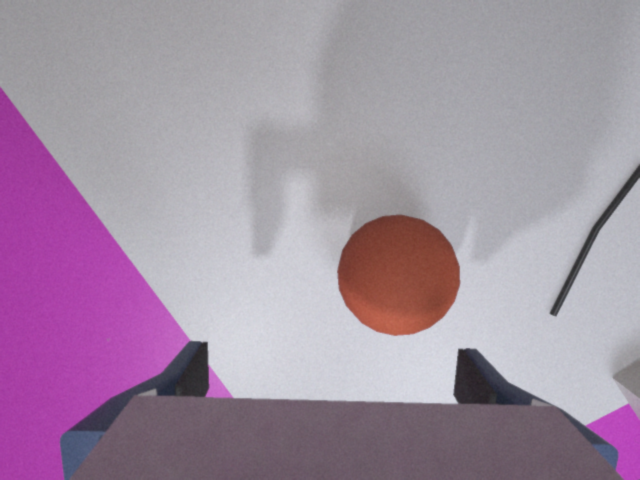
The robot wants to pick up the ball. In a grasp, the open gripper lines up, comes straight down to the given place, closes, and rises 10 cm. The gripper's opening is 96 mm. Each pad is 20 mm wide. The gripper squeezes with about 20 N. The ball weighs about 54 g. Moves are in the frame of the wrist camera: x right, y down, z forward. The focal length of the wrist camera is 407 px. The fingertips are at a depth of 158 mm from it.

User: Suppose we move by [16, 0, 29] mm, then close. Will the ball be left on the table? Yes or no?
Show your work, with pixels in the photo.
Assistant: Open fingertips: [260, 345] and [468, 351]
Their height above the table: 37 mm
Way in: clear.
The fingers overlap it by 6 mm from their tips.
They only catch its edge, so the first finger pushes it aside.
Answer: Yes

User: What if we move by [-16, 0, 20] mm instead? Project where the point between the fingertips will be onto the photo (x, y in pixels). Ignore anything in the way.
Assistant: [293, 353]

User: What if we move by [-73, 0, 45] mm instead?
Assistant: [183, 339]

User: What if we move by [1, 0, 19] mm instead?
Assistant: [333, 354]

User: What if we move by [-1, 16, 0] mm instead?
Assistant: [330, 408]

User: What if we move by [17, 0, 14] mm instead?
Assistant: [372, 357]

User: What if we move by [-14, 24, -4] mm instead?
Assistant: [296, 436]

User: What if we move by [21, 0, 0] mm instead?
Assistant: [385, 368]

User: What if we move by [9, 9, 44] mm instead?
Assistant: [348, 358]
